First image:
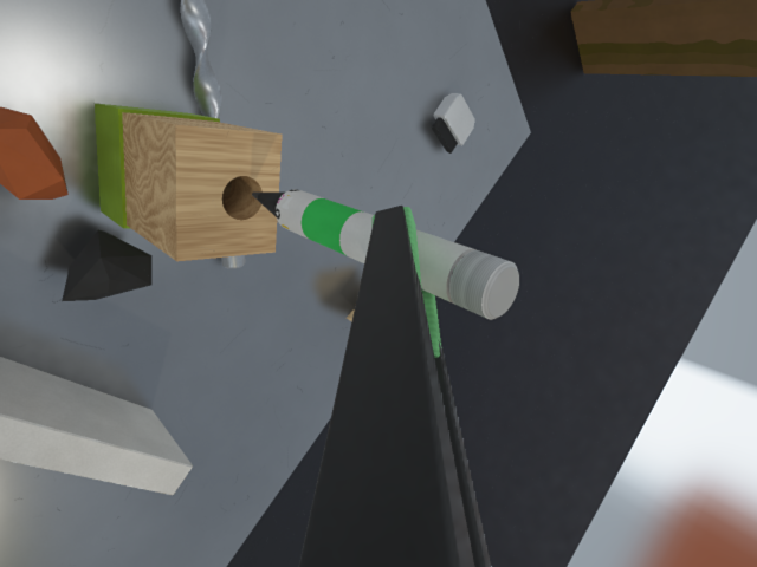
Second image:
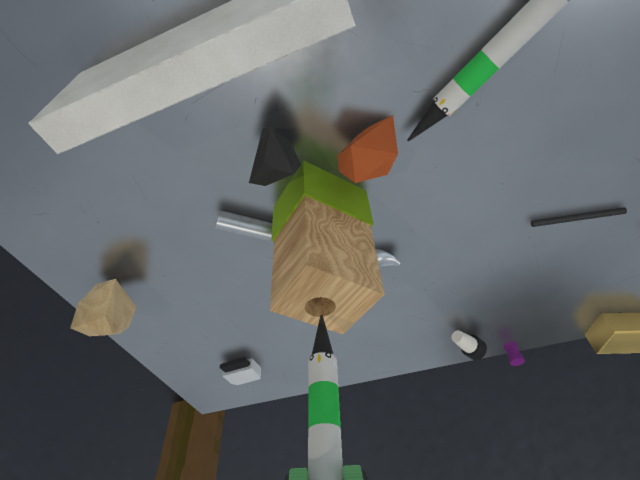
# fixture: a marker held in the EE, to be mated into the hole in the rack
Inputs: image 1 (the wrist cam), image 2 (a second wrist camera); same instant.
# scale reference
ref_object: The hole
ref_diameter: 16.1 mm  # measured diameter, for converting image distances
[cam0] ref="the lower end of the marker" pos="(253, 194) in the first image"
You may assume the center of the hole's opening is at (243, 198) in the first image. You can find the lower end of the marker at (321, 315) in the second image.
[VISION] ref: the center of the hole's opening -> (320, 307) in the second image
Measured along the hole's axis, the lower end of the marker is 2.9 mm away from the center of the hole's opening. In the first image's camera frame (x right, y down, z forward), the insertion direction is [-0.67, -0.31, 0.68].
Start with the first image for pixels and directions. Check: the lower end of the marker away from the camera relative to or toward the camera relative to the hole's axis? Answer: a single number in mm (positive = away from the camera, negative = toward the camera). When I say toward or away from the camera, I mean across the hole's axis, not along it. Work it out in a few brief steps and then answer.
The first image: leading end at (253, 194), hole at (243, 198)
The second image: leading end at (321, 315), hole at (320, 307)
Let g be the gap along the axis, d the offset away from the first image's camera, and s the offset downward in the first image
s ≈ -2.8 mm
In the first image it looks 2.8 mm out along the axis: 0.49 g + 0.87 d + 0.01 s = 2.8
In the second image it looks 4.3 mm out along the axis: 0.79 g + 0.38 d - 0.49 s = 4.3
Solving: g = 2.9 mm, d = 1.6 mm
Answer: +1.6
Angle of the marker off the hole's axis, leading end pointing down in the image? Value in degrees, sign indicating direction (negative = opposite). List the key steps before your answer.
Leading end at (253, 194)
50 mm back along its center line: (340, 228)
If it were straight, that would be at (338, 226)
The difference has a component of 1.2 px down in the image
At about 3.44 px/mm, that's 1.2 / 3.44 = 0.3 mm
Its tail end leans asin(0.3 / 50) = 0° that way
Answer: 0
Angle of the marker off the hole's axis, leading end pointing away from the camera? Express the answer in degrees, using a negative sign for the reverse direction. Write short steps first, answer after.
If it were straight, the marker would be seen about 30° from end-on
It's seen about 32° from end-on
Its tail end leans 32 - 30 = 2° away from the camera, so its leading end points toward the camera
Answer: -2
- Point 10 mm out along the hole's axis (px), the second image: (321, 323)
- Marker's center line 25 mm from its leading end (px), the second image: (322, 359)
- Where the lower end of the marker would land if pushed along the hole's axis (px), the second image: (321, 311)
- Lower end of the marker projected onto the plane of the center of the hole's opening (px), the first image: (249, 192)
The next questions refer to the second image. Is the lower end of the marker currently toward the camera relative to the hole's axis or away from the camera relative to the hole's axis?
Away
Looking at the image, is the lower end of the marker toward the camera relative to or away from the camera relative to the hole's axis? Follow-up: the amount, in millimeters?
3.2 mm away
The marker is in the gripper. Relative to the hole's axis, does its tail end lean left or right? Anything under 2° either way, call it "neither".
neither
